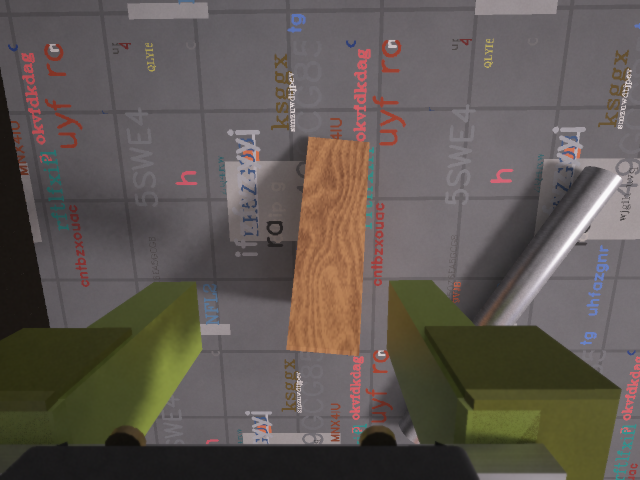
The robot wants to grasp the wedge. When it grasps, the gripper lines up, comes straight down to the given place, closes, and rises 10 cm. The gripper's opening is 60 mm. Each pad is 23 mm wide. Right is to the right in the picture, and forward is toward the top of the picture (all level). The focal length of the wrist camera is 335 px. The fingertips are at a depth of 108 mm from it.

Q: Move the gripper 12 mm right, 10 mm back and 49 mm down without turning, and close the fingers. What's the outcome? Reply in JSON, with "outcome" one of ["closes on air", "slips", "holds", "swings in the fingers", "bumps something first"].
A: {"outcome": "holds"}

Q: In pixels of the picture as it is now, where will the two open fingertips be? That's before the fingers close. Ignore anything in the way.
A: [264, 289] and [392, 288]
